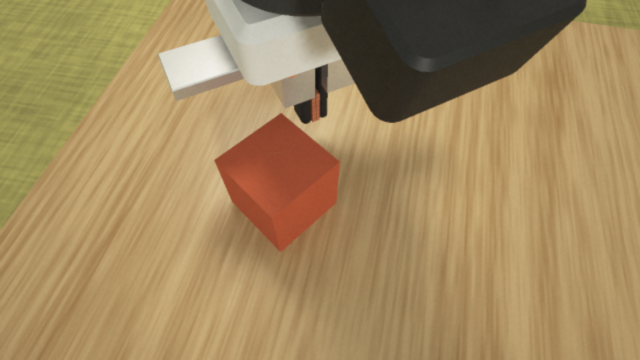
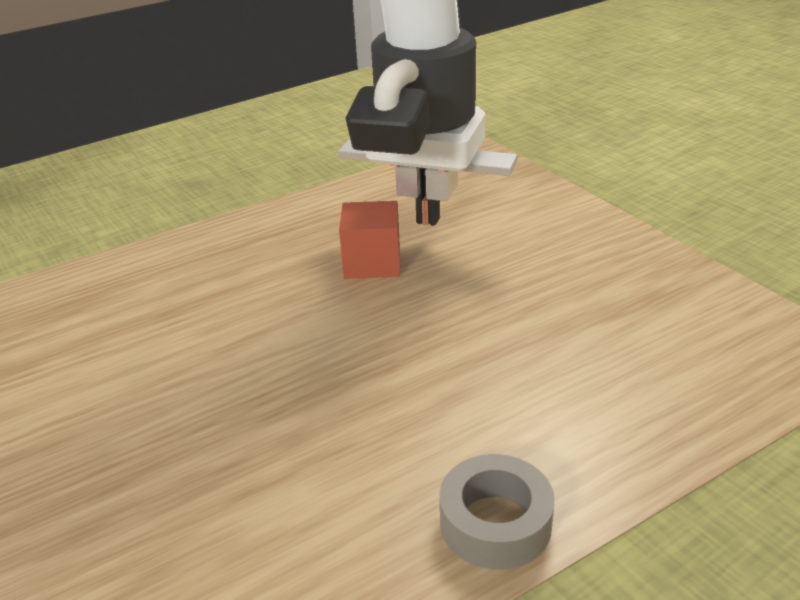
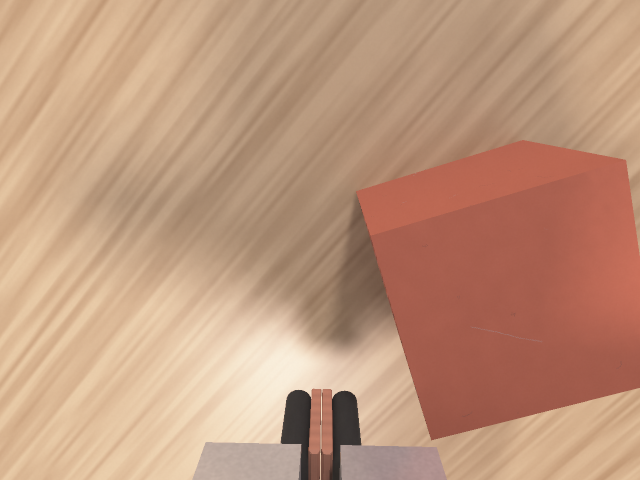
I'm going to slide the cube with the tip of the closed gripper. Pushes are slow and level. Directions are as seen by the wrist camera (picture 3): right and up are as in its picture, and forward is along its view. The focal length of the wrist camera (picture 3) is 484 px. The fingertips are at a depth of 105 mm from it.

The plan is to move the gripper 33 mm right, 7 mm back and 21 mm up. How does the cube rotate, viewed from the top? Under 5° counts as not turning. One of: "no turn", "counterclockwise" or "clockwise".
counterclockwise

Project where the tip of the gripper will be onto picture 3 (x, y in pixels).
(480, 323)

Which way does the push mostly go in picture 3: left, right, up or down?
right
